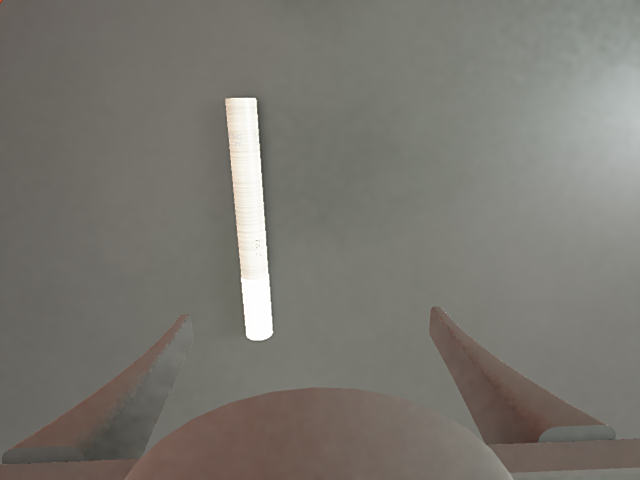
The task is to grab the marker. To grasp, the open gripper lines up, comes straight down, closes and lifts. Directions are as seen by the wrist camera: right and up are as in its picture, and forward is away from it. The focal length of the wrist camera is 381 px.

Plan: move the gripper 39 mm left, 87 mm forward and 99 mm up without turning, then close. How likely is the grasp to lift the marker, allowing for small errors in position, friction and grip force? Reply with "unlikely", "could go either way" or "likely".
could go either way

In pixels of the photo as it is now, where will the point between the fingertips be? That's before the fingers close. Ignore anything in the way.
[241, 99]

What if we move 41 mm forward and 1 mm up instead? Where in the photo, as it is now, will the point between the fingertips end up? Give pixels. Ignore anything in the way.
[314, 300]
